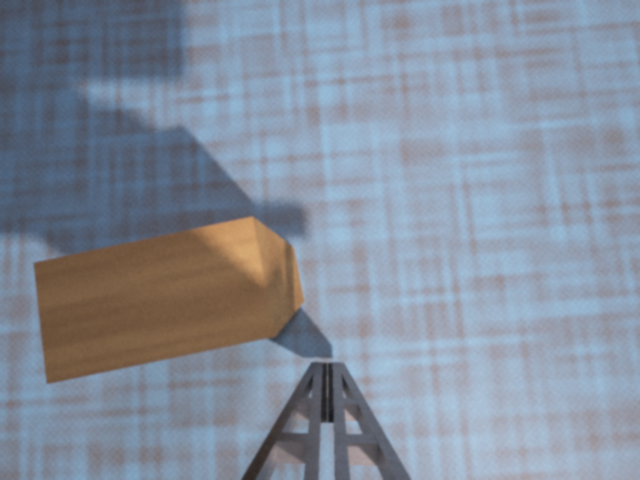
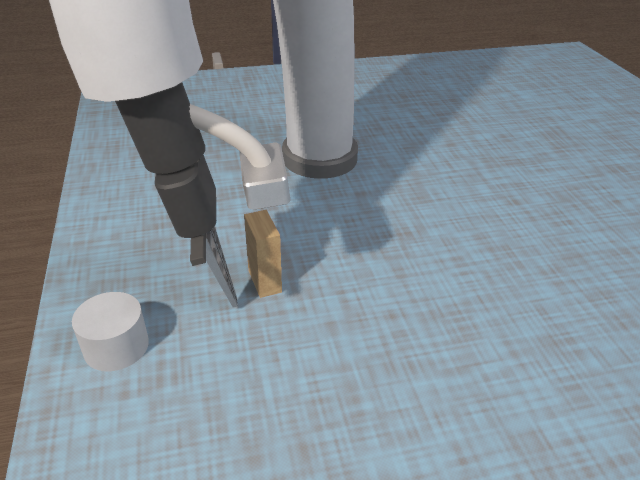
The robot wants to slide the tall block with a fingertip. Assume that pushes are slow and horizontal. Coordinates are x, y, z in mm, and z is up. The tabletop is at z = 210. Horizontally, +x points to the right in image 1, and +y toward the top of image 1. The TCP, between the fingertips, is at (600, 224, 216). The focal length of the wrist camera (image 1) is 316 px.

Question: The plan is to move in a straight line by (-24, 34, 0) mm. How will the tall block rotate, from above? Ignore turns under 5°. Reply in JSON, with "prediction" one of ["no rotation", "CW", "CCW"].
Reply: {"prediction": "CCW"}

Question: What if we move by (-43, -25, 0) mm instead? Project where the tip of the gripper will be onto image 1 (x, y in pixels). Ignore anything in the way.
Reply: (199, 443)

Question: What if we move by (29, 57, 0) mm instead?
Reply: (408, 202)
